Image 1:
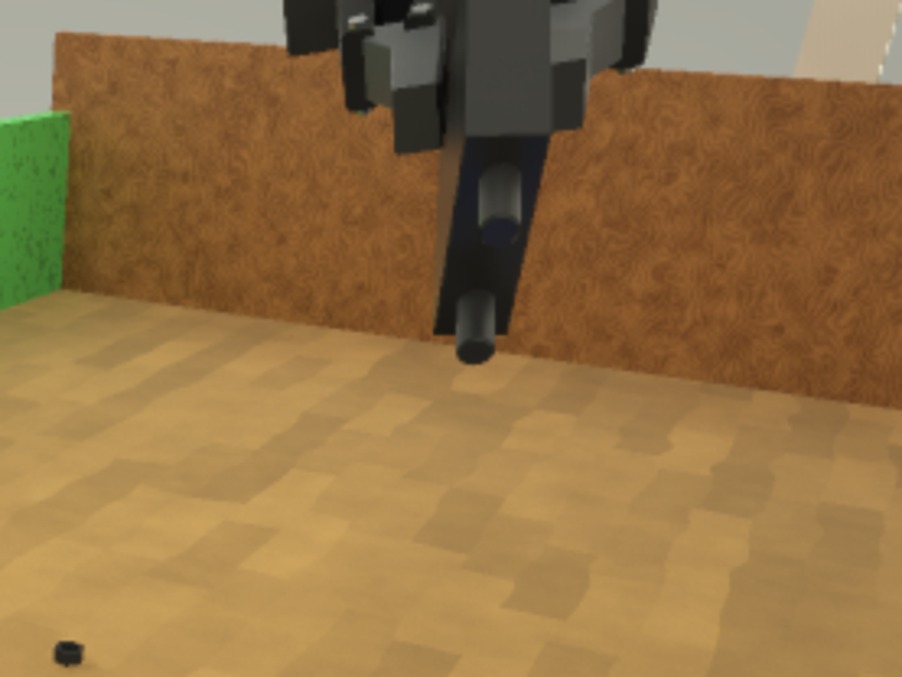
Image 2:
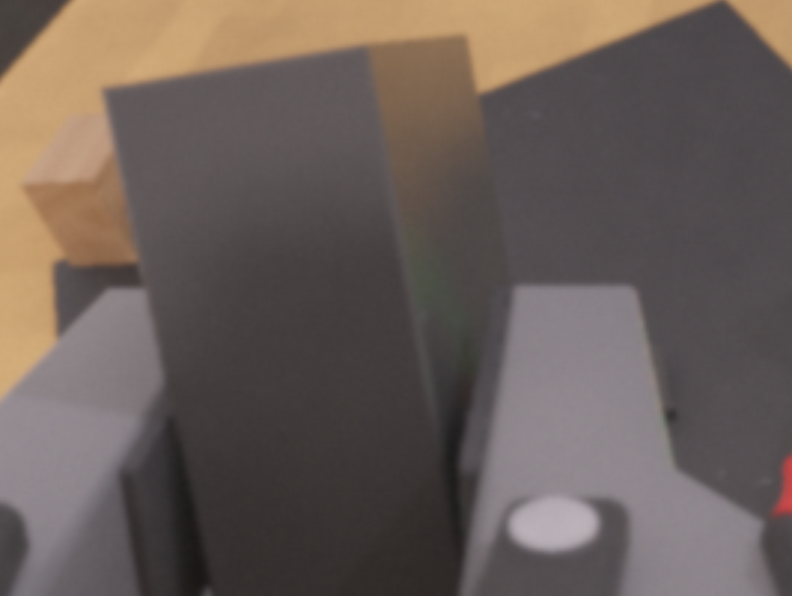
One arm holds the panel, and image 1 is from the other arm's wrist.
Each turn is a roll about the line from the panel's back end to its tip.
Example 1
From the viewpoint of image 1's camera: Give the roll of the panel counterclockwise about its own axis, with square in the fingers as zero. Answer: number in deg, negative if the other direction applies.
-9
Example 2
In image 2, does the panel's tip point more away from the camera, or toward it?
away
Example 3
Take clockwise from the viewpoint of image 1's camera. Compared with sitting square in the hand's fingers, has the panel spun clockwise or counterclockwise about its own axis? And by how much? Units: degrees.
9° clockwise
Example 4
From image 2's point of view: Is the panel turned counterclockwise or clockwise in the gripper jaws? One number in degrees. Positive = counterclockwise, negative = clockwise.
9
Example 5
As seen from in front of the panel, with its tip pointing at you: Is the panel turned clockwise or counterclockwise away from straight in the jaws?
clockwise
